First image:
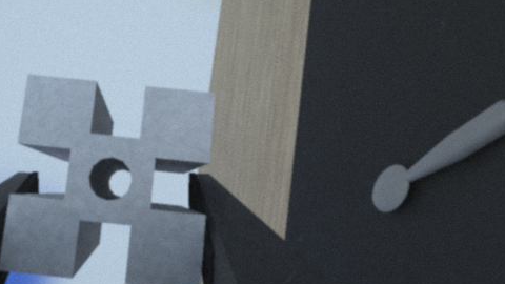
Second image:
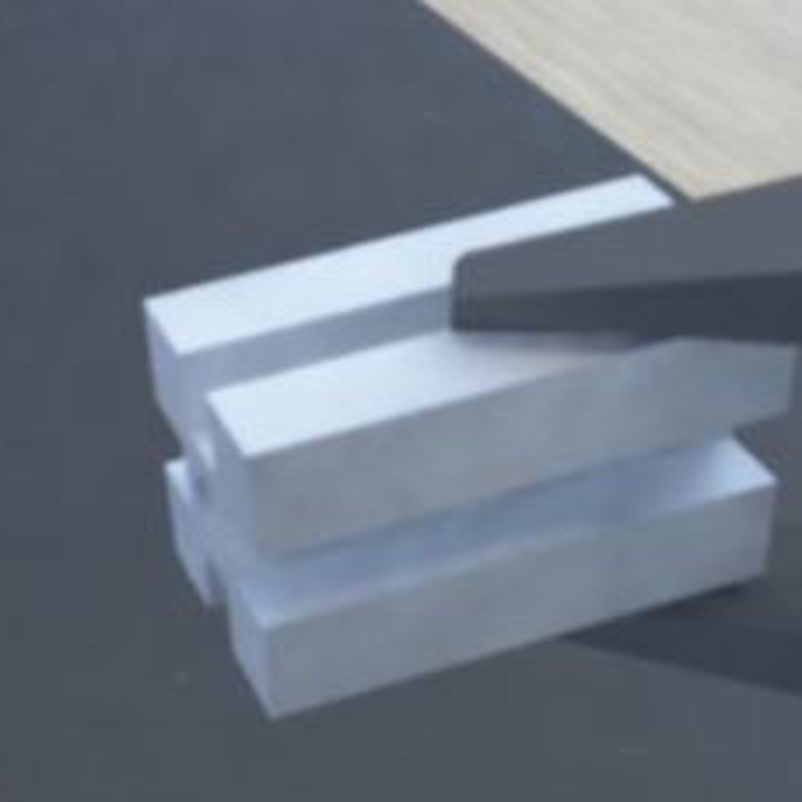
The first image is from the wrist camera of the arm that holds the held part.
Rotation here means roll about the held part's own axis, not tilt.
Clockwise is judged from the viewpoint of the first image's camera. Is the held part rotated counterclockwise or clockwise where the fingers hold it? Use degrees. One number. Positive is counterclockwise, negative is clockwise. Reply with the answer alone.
-6
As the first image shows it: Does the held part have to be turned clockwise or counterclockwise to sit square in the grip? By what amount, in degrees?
Counterclockwise, 6°
